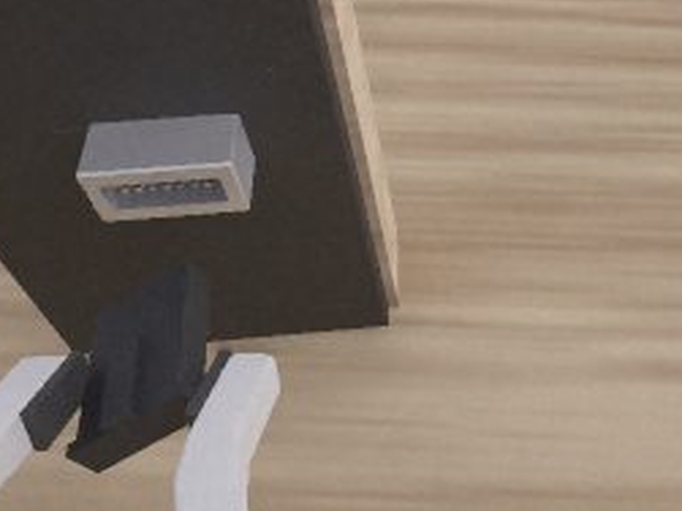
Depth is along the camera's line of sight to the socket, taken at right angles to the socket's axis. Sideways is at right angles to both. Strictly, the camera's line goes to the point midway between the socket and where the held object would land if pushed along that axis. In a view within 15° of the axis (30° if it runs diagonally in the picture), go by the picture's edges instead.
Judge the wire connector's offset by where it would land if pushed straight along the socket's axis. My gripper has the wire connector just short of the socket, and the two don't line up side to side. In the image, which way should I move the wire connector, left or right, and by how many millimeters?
Left, 0.9 mm
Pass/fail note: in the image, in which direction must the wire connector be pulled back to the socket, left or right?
Left
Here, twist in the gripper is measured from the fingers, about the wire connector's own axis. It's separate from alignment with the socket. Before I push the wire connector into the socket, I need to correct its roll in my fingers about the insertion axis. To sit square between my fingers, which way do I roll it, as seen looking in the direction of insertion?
Clockwise
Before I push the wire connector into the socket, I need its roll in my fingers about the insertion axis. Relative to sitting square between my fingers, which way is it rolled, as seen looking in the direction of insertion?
Counterclockwise
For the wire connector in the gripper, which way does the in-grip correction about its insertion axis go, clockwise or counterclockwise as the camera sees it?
clockwise
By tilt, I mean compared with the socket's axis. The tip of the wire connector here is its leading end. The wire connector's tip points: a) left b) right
a
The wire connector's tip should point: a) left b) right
b
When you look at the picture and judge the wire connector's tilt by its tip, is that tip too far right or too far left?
The tip is too far left.
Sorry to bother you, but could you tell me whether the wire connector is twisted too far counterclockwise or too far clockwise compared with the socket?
Counterclockwise
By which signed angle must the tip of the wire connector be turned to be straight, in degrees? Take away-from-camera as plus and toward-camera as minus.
-9°
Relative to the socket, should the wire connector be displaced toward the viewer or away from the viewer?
Toward the viewer
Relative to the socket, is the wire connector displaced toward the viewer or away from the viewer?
Away from the viewer
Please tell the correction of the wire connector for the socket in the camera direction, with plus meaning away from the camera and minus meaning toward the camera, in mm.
-5.8 mm
